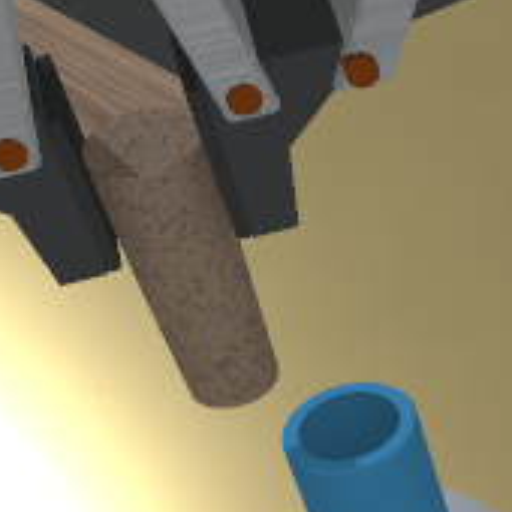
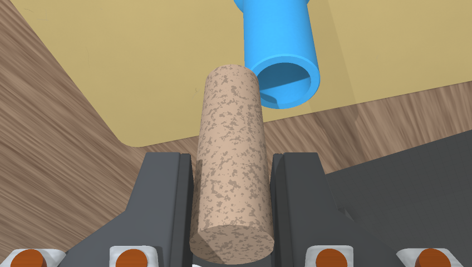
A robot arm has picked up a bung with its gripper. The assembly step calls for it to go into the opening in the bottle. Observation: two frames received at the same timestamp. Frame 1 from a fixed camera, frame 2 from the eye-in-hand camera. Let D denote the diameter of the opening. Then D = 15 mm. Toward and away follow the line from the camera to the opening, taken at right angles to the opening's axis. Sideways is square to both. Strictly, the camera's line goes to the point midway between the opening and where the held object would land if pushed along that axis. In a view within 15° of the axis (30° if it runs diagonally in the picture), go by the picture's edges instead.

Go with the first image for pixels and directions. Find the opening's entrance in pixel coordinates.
(349, 425)
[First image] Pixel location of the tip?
(234, 379)
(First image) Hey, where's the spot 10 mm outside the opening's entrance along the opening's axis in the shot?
(331, 375)
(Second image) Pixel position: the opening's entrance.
(282, 84)
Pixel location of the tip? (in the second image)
(232, 84)
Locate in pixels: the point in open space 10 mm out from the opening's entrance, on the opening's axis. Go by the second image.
(285, 111)
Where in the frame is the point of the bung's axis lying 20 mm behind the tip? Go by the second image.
(231, 149)
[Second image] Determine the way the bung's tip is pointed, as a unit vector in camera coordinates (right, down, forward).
[-0.01, -0.76, 0.65]
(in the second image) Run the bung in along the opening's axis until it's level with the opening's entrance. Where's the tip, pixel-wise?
(232, 62)
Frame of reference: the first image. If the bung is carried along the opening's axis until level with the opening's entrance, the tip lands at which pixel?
(250, 419)
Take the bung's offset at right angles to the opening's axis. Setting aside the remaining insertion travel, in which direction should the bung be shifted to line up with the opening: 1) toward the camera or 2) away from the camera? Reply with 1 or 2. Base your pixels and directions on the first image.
1
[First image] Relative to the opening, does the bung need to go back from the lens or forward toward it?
Forward toward the lens, 8 mm.
